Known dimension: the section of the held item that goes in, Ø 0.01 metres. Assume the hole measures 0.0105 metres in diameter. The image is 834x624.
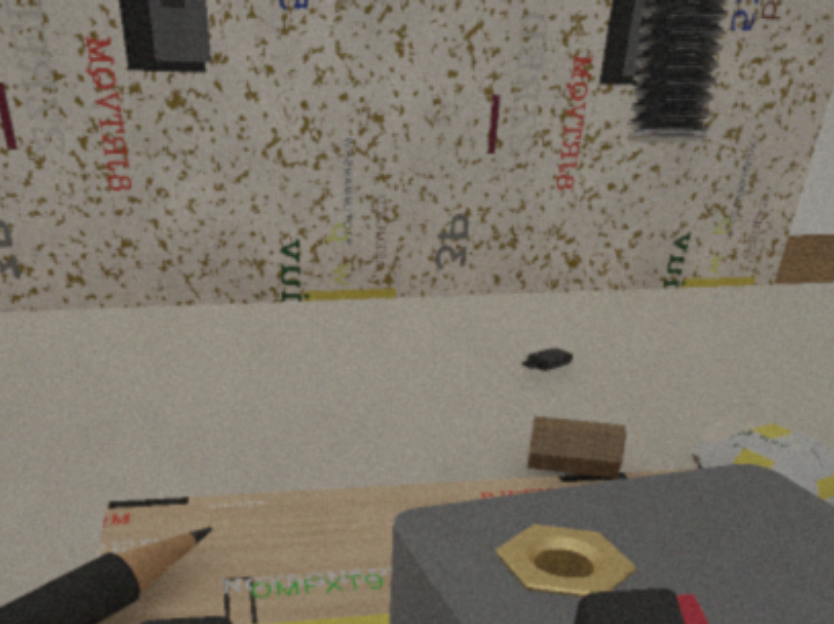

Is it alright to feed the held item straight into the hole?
Not yet. Swing the held item's back end 4° to the right and 9° nearer to the camera, pivoting on its leading end. Move the held item 2.4 mm to the left and 2.6 mm further from the camera. Then push it straight in.
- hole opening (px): [565, 556]
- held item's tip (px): [666, 139]
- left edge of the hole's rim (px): [535, 551]
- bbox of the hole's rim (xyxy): [535, 541, 595, 572]
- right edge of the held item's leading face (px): [707, 139]
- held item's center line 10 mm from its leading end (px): [680, 40]
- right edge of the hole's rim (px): [595, 561]
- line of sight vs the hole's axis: 60°
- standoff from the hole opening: 62.7 mm
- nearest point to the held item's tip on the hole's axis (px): [646, 136]
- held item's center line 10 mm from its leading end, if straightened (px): [687, 39]
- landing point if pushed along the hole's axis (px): [578, 566]
